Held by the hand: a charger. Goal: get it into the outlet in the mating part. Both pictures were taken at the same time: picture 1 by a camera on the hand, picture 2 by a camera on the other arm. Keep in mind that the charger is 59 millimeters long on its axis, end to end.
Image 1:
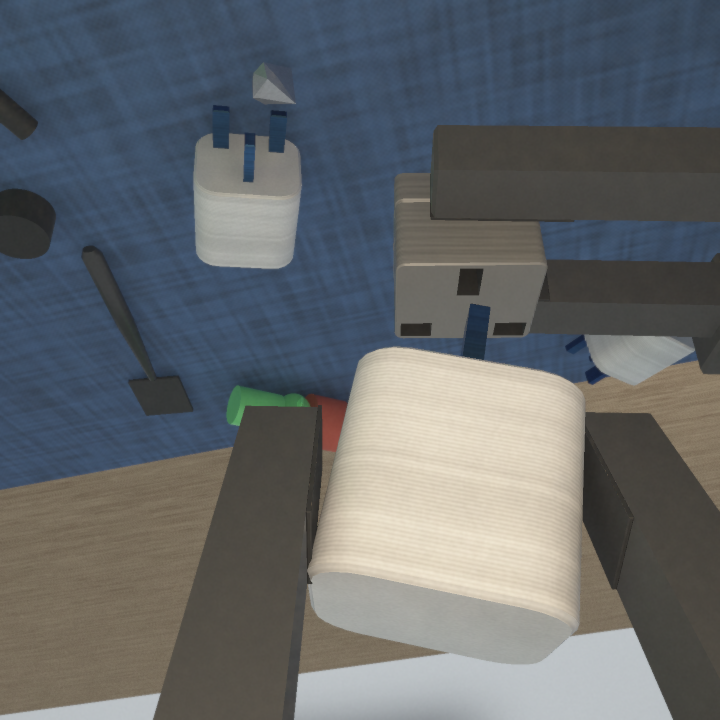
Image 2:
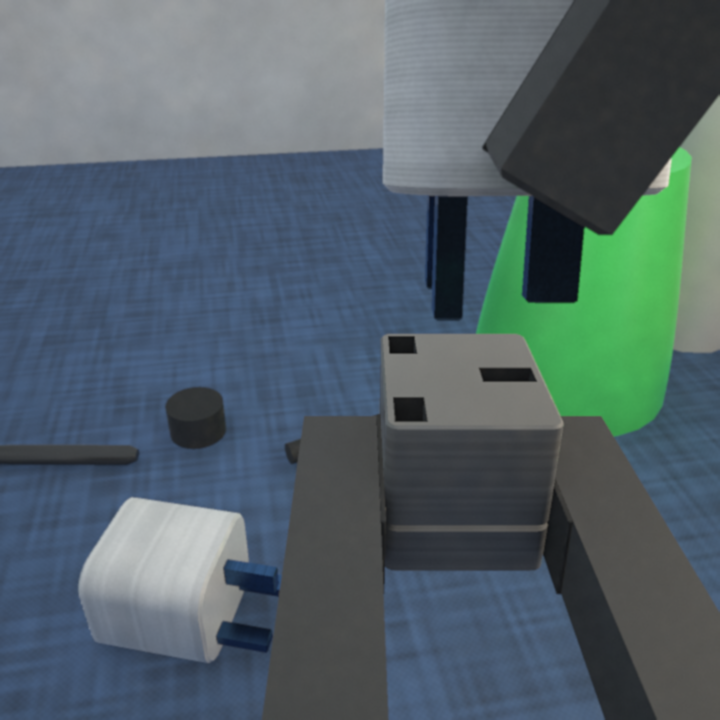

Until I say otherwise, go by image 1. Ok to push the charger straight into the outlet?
No. Tilt the charger's back end 10.6 degrees right, pivoting on its tip. Turn it 2.4 degrees counterclockwise, as seen from its back end. Shift the charger 1 mm left and 5 mm farther from the camera. Then push it straight in.
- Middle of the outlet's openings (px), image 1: [466, 304]
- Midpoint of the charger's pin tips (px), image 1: [472, 337]
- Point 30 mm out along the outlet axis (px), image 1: [477, 420]
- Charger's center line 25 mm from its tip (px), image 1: [457, 442]
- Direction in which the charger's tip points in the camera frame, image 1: [0.20, -0.81, 0.55]
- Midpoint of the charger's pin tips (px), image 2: [501, 300]
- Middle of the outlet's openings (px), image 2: [462, 374]
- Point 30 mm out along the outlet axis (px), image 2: [476, 196]
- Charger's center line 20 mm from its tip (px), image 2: [509, 170]
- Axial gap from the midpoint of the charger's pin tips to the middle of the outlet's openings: 13 mm
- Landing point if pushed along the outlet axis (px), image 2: [493, 373]
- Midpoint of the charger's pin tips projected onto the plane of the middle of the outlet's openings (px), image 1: [467, 288]
